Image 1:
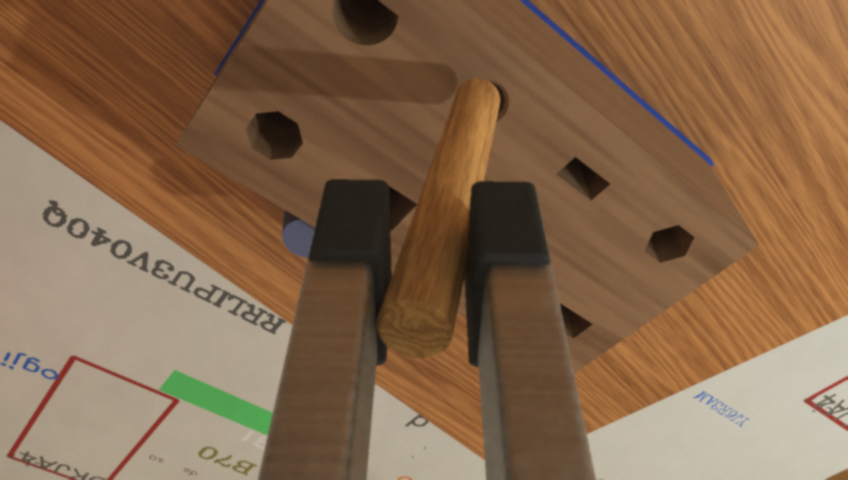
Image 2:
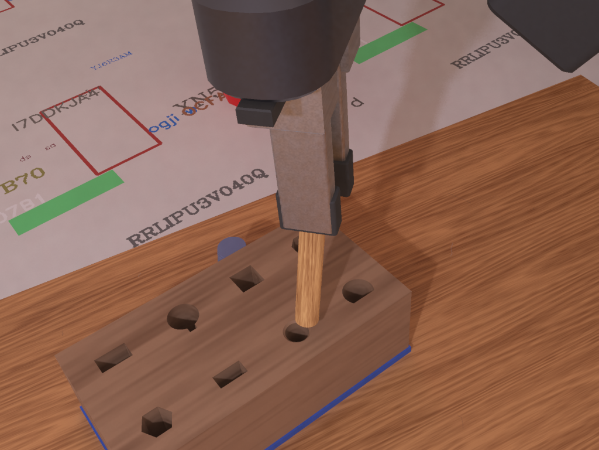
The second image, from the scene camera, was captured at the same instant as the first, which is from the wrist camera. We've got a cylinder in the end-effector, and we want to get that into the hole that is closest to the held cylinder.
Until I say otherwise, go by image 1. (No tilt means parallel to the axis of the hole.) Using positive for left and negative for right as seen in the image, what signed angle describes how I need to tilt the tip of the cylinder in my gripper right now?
8°

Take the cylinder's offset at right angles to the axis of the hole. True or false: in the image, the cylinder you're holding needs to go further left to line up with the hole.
False

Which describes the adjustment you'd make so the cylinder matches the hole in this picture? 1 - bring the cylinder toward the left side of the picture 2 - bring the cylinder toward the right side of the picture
2

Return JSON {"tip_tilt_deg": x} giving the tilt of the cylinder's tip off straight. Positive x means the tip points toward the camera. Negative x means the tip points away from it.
{"tip_tilt_deg": -6}

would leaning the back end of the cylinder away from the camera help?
yes

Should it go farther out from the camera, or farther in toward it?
Farther out from the camera, 5.1 mm.
